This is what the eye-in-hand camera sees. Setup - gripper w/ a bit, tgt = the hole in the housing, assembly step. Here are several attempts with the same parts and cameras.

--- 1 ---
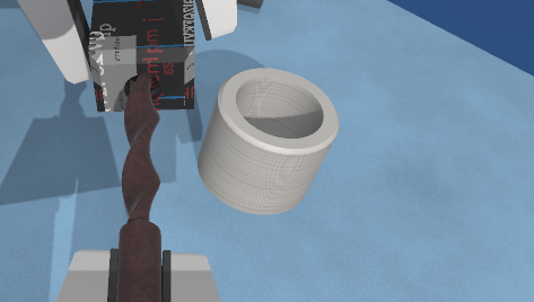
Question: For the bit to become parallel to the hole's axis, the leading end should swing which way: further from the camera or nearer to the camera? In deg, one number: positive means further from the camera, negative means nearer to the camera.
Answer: -6
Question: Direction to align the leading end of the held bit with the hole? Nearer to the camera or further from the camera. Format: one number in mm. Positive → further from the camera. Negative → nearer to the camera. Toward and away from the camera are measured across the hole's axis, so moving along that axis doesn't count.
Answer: 1.3
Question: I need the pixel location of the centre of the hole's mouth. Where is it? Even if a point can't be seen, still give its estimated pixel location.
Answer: (142, 89)

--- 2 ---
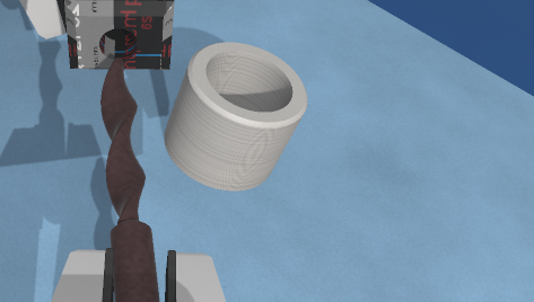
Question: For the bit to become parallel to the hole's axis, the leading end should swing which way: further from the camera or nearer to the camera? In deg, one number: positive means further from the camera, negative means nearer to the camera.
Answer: -1
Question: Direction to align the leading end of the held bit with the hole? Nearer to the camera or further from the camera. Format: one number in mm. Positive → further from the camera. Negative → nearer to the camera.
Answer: -3.1
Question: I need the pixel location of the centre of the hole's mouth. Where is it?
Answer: (118, 44)

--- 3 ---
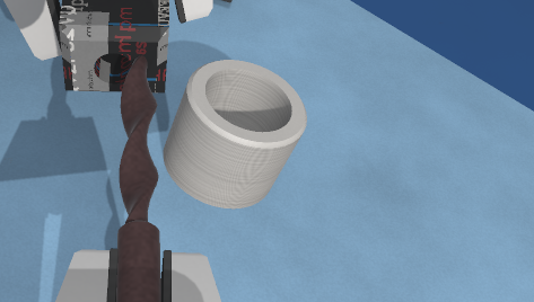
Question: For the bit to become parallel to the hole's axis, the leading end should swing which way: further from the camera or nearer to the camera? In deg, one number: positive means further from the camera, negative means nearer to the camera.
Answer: 0
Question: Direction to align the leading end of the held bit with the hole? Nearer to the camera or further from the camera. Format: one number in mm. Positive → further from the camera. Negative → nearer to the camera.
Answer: 0.5
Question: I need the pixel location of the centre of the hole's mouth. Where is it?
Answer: (113, 68)

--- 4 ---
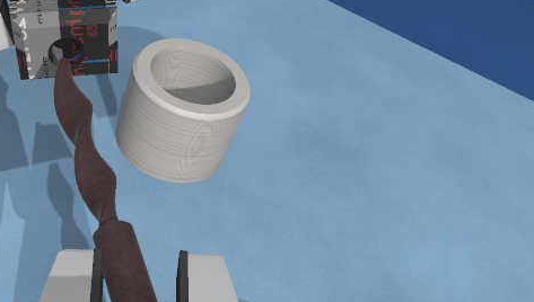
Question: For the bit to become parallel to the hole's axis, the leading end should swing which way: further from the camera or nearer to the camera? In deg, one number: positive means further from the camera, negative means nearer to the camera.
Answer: 0
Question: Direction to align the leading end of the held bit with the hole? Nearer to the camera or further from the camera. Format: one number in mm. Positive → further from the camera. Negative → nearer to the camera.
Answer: 1.6
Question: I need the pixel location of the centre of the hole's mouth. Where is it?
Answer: (67, 53)
